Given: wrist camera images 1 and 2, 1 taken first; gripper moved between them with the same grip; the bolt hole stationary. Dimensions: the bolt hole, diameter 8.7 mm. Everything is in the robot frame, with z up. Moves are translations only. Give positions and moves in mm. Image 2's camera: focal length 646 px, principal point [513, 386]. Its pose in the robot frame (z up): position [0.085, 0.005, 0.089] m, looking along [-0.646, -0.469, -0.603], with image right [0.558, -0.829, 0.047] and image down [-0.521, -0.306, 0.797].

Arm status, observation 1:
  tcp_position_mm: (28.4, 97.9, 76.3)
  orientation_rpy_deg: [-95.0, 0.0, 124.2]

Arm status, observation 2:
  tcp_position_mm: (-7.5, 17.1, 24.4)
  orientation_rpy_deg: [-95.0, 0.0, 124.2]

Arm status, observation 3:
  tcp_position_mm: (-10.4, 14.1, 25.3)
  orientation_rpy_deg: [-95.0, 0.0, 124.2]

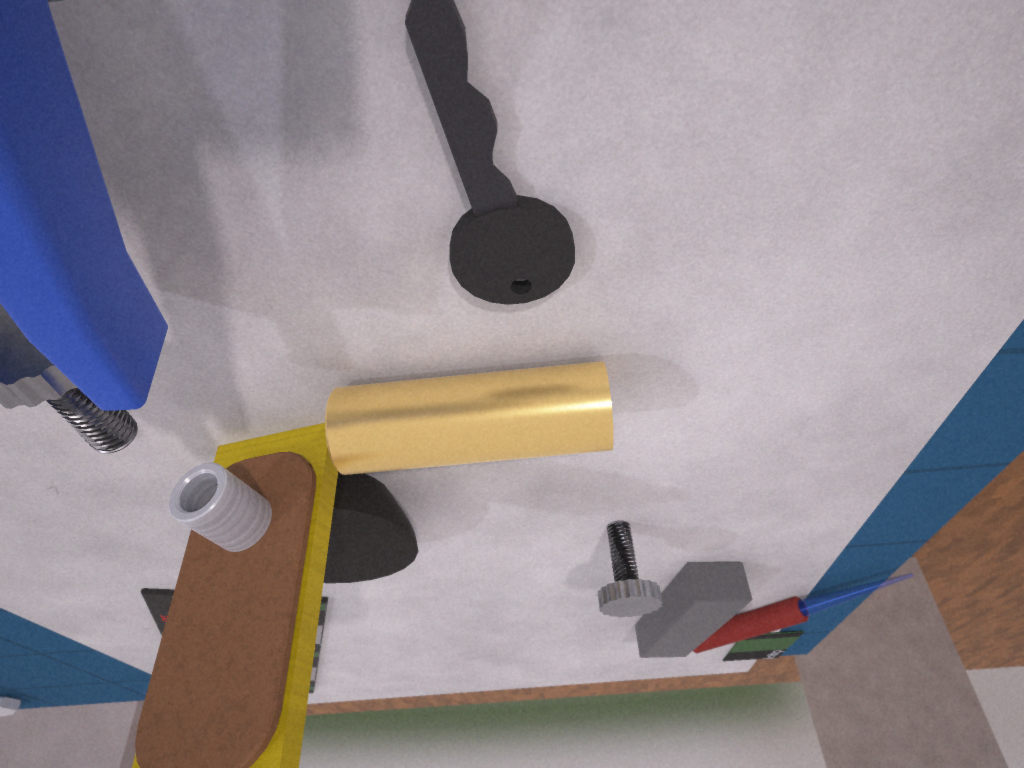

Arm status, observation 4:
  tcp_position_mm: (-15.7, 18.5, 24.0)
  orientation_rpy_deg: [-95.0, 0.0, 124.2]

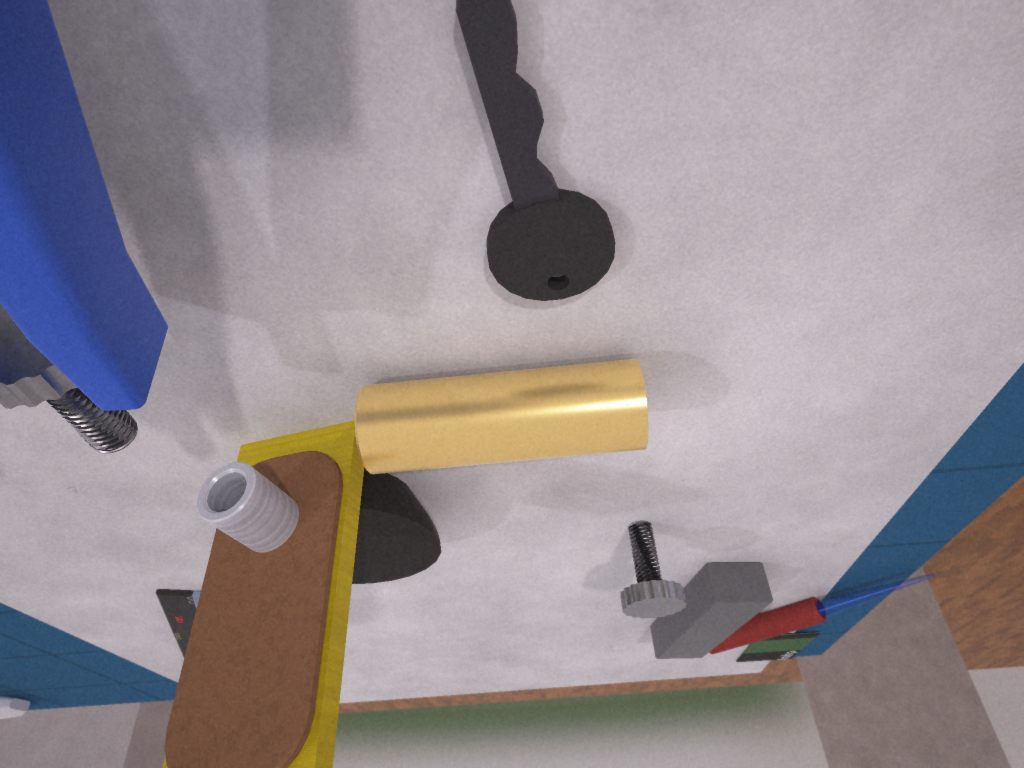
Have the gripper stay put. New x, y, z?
(-15.7, 18.5, 24.0)
